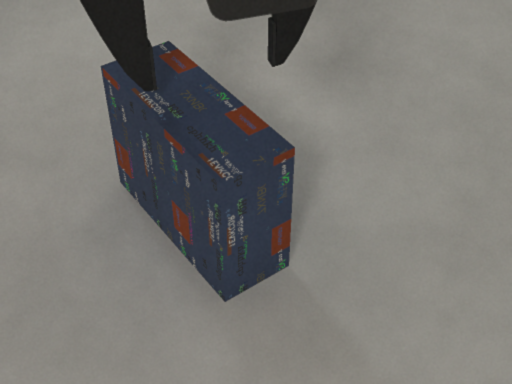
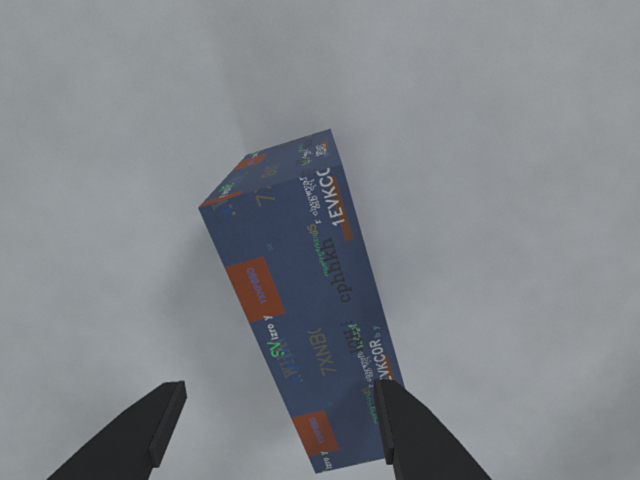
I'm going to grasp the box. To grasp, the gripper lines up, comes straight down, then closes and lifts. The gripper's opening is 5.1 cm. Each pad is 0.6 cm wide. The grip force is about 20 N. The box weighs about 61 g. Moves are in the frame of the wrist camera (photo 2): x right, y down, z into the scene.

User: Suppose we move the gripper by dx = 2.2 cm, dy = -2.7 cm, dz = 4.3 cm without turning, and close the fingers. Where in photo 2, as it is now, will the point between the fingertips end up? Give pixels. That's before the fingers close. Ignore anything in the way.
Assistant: (349, 274)

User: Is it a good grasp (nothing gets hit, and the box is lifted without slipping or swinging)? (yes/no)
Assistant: no

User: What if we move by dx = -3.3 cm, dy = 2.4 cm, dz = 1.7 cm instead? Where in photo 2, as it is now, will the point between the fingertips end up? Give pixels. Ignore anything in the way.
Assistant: (182, 442)

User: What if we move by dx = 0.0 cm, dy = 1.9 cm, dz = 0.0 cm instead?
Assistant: (280, 456)
